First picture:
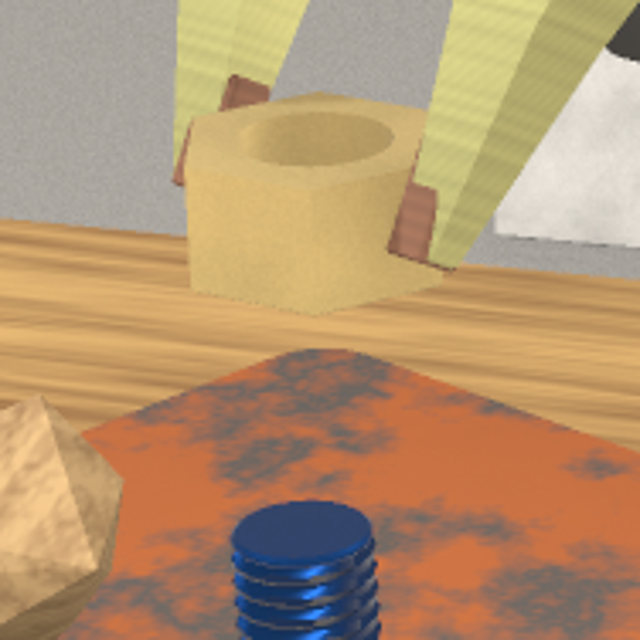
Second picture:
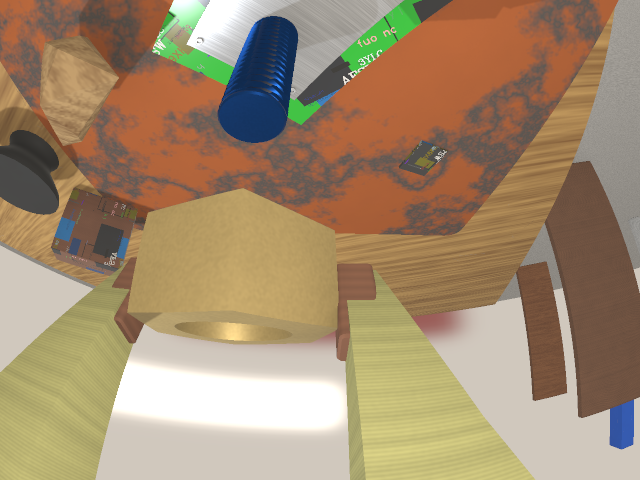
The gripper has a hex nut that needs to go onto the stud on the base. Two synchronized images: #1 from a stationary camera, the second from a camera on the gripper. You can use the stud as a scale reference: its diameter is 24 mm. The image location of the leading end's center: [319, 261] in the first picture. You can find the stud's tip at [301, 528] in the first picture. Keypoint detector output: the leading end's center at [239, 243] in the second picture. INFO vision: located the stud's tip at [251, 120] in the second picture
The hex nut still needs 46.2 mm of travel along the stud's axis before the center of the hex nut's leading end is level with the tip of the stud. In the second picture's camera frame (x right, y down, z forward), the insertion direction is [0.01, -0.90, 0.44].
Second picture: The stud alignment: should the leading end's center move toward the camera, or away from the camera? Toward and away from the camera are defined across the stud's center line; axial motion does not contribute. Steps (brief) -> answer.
The second picture: leading end at [239, 243], stud at [251, 120]
The first picture: leading end at [319, 261], stud at [301, 528]
Let g be the gap along the axis, d the offset away from the second picture's camera, and s the offset to the right in the second picture
s ≈ 3.0 mm
In the second picture it looks 27.5 mm out along the axis: 0.67 g + 0.74 d - 0.02 s = 27.5
In the first picture it looks 41.4 mm out along the axis: 0.9 g - 0.17 d - 0.39 s = 41.4
Solving: g = 46.4 mm, d = -4.8 mm
Answer: Away
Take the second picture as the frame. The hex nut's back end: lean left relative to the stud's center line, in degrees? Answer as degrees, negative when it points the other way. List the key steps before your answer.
Leading end at [239, 243]
20 mm back along its center line: [233, 331]
If it were straight, that would be at [230, 331]
The difference has a component of 3.2 px right
At about 4.8 px/mm, that's 3.2 / 4.8 = 0.7 mm
Its back end leans asin(0.7 / 20) = 2° that way, so its leading end points left
Answer: -2
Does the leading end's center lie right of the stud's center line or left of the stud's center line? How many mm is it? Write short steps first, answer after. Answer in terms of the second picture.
Leading end at [239, 243], stud at [251, 120]
Gap along the axis ≈ 46.2 mm
Pushed straight on, it lands at [262, 111]
Its miss has a component of 9.1 px right
Scale that way ≈ 3.08 px/mm
Offset = 9.1 / 3.08 = 3.0 mm
Answer: Right, 3.0 mm
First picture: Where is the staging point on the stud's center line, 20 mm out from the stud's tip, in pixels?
[293, 415]
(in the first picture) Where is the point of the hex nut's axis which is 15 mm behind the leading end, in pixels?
[315, 171]
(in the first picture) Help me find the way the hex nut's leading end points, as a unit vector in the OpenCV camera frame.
[0.02, 0.92, 0.40]
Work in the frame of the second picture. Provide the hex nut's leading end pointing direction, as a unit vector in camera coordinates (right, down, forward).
[-0.03, -0.90, 0.44]
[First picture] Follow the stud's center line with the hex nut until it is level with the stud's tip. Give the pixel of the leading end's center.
[336, 528]
